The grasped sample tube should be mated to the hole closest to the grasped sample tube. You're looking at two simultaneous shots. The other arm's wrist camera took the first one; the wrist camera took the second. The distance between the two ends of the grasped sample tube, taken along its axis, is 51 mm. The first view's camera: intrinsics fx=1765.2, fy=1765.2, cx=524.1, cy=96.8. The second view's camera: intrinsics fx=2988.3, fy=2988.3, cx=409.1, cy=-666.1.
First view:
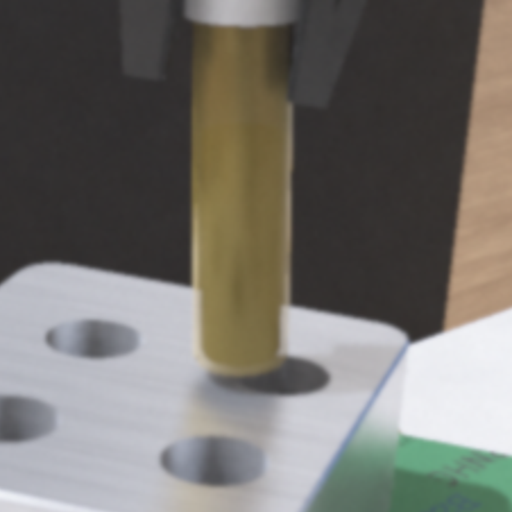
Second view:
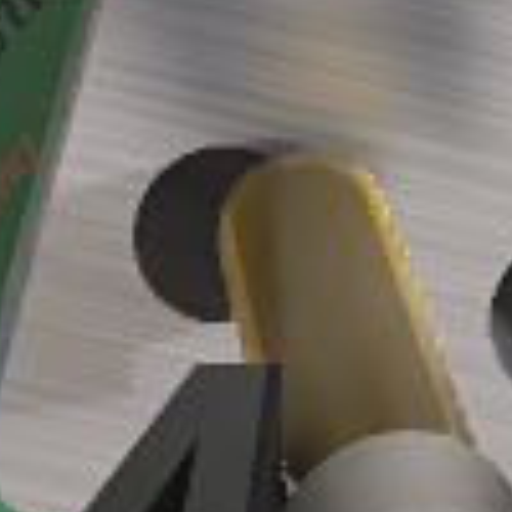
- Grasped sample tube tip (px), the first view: (240, 360)
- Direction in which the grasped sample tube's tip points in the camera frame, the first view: [-0.04, 0.98, 0.21]
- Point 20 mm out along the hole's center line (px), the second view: (228, 353)
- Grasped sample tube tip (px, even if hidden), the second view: (302, 227)
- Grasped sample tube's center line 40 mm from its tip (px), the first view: (243, 35)

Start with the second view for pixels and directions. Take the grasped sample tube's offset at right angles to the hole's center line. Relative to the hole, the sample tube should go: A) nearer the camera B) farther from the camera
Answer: B

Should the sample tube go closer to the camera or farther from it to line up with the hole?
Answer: Farther

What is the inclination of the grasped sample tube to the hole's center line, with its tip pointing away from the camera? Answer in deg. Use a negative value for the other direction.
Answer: -4
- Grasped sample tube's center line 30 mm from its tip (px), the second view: (366, 443)
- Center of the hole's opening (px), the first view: (282, 375)

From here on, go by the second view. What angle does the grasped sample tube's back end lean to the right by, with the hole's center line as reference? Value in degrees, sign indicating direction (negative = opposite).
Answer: 4
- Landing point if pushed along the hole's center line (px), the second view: (301, 216)
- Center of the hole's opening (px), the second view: (224, 234)
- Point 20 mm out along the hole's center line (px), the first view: (297, 221)
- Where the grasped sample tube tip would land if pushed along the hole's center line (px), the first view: (239, 375)
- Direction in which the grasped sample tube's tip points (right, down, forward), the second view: [-0.15, -0.11, 0.98]
